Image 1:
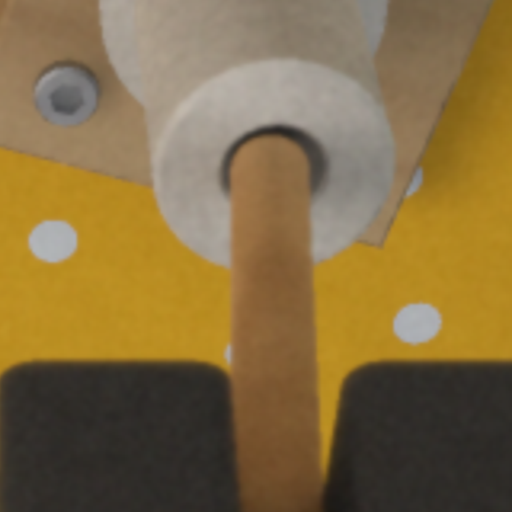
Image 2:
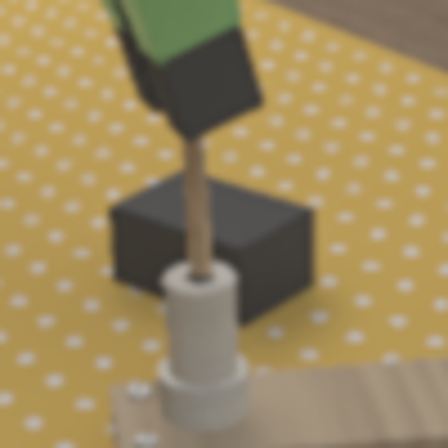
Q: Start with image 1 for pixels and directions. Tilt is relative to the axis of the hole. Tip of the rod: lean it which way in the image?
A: Left
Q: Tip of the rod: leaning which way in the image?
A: Right
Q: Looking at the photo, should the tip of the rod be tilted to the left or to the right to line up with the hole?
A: To the left.
